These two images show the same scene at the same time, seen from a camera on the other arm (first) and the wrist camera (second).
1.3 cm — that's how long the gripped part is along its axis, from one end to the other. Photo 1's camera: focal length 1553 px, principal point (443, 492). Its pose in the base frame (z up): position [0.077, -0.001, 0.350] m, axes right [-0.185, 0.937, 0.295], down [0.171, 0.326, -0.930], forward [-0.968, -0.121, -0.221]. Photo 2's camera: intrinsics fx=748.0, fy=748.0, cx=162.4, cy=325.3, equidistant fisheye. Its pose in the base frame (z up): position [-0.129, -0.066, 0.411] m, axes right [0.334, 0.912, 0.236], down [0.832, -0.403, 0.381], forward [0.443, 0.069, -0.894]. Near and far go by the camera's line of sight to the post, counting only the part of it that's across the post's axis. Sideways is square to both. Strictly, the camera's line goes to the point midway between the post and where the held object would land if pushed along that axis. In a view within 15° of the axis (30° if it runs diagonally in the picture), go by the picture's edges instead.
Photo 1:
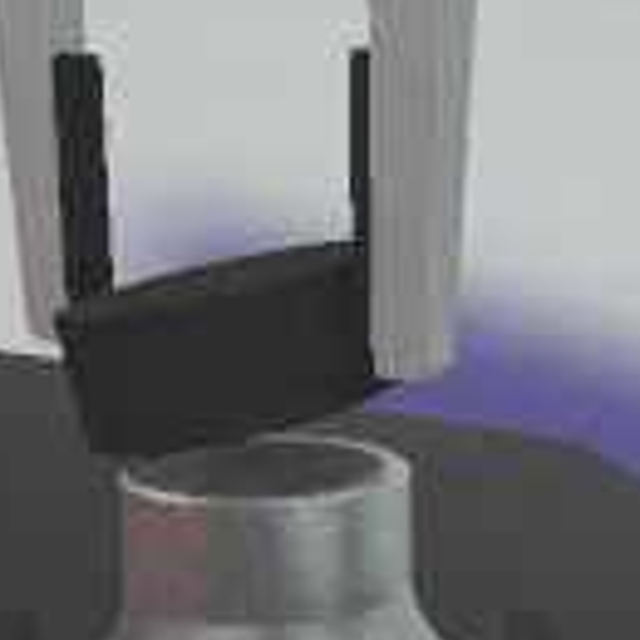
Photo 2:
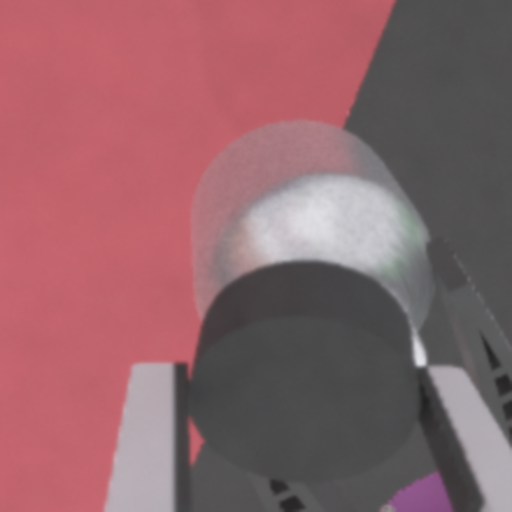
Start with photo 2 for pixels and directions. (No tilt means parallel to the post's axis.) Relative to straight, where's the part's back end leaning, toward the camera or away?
It's leaning away from the camera.
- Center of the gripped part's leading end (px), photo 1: (248, 405)
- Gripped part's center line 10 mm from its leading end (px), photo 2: (303, 394)
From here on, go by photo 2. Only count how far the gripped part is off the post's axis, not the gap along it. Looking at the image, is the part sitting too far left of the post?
Yes
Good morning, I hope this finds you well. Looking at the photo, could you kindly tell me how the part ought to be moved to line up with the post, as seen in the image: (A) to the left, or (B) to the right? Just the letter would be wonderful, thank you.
B
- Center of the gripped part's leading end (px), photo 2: (306, 347)
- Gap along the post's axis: 3 mm
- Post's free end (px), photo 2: (347, 379)
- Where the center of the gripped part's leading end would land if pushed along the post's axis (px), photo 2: (302, 335)
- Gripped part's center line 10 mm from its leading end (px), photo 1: (224, 307)
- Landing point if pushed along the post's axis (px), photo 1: (249, 438)
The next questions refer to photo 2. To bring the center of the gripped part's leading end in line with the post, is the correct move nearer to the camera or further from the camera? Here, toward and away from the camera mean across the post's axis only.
Further
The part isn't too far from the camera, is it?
No, it isn't.
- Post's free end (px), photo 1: (265, 465)
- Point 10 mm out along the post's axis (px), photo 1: (262, 358)
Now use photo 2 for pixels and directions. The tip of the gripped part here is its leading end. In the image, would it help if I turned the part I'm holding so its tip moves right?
No
